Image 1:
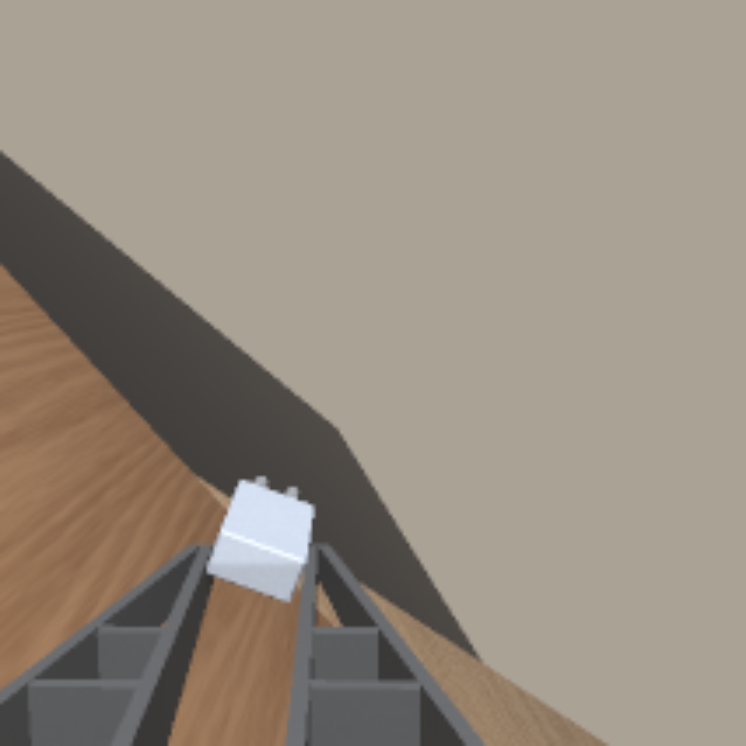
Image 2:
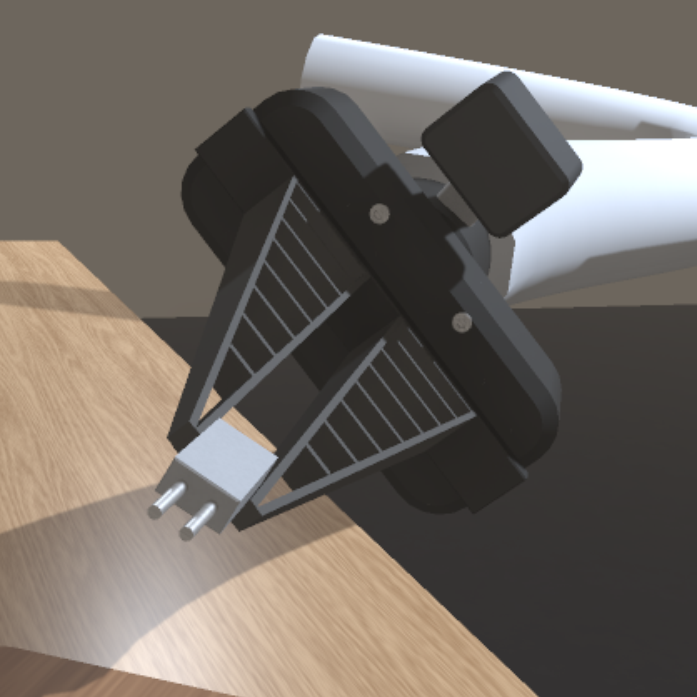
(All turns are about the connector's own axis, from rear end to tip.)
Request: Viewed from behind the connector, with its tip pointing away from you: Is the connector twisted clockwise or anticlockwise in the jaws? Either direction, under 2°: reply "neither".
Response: Clockwise

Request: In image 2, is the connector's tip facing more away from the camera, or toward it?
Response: Toward
